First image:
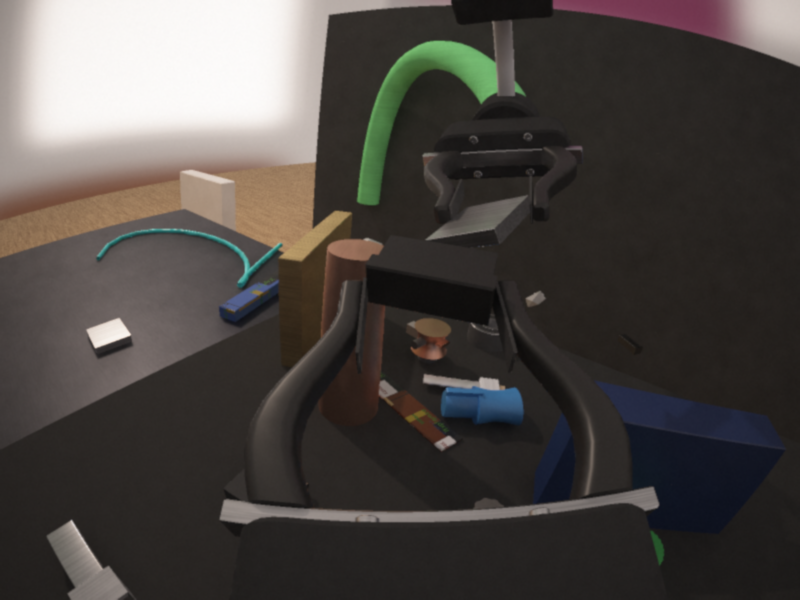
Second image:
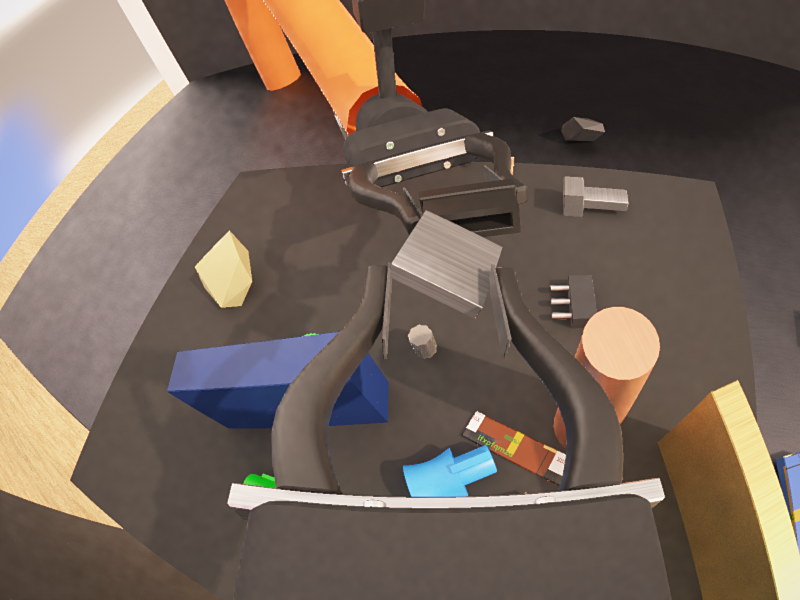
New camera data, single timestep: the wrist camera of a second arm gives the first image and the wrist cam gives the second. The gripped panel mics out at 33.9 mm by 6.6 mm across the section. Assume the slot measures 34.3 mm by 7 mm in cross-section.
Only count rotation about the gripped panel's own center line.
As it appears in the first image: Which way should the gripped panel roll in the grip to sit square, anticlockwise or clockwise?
Clockwise
